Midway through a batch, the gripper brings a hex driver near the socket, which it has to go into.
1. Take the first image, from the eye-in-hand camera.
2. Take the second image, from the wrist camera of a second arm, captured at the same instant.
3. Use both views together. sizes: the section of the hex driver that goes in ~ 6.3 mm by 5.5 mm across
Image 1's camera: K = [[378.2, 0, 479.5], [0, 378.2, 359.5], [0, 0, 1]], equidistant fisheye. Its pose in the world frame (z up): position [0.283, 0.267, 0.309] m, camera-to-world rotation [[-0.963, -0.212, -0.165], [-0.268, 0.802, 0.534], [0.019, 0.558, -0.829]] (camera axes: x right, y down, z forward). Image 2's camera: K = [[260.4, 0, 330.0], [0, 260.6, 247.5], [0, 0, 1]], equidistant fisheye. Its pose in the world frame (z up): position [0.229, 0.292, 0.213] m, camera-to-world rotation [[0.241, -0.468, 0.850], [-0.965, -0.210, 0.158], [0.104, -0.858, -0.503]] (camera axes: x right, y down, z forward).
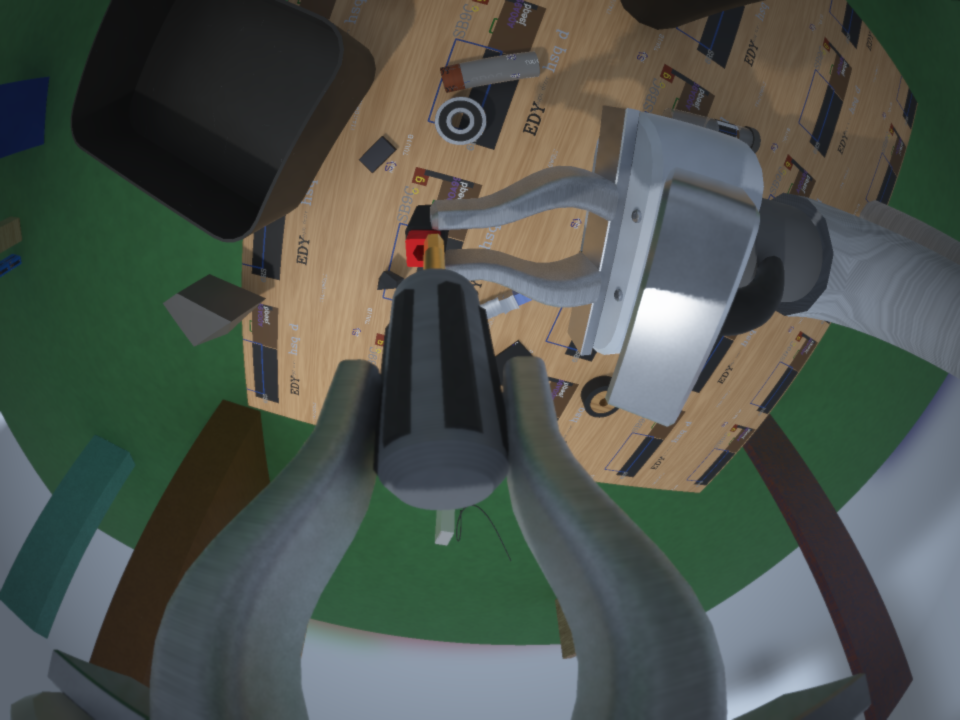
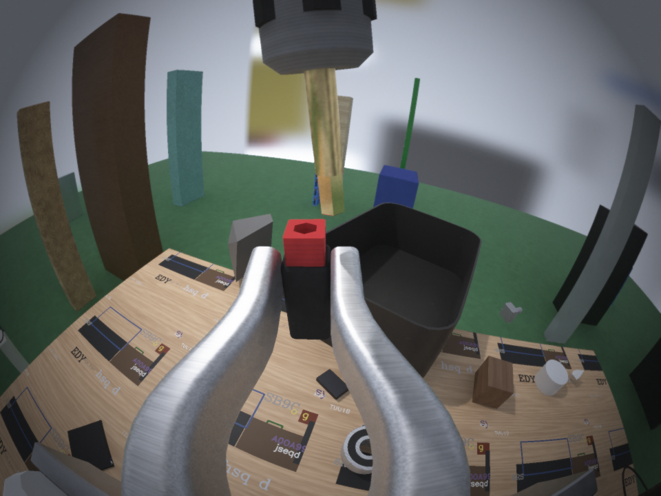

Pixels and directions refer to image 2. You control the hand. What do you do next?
Tilt the hex driver's tail end 5° to the right and 5° away from the viewer, pivoting on its tip. Twist it 2° clockwise, as seen from its tail end. Shift the hex driver 7.2 mm to the left and 5.2 mm away from the viewer. Then slide it straight in.

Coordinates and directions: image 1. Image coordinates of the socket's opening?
(422, 253)

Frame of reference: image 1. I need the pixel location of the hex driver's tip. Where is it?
(433, 240)

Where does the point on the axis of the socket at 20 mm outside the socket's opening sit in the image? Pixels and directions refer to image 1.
(415, 279)

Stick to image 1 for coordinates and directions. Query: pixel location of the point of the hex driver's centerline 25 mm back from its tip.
(434, 282)

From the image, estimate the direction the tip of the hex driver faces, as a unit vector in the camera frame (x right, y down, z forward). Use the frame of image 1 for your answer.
[-0.11, -0.70, 0.70]

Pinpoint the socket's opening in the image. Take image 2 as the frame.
(305, 228)

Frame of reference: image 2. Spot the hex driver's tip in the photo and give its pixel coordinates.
(332, 210)

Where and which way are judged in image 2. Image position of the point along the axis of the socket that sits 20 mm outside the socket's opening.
(302, 154)

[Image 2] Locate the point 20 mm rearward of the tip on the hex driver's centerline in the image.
(325, 128)

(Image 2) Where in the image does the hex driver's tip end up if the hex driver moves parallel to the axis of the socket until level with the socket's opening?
(332, 236)

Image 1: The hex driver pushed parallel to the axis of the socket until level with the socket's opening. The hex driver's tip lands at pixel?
(435, 233)

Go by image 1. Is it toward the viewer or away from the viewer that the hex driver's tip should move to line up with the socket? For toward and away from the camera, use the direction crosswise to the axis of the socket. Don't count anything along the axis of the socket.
away

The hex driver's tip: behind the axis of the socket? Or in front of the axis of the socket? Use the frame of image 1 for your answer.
in front
